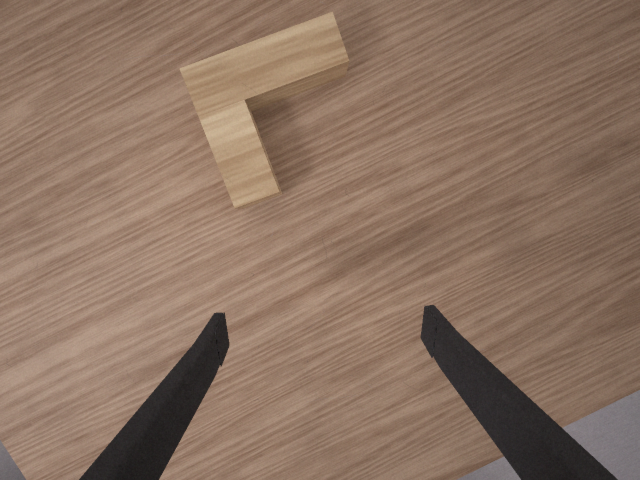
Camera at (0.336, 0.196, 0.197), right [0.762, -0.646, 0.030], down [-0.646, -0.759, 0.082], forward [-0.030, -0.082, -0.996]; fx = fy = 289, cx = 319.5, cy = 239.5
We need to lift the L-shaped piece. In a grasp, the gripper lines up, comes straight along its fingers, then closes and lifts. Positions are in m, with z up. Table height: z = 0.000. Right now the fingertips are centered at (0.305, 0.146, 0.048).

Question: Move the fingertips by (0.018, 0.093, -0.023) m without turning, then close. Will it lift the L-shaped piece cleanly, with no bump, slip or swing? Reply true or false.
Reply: false

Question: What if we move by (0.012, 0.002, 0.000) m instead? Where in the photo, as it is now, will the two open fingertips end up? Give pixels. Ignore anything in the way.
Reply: (241, 313) and (437, 306)
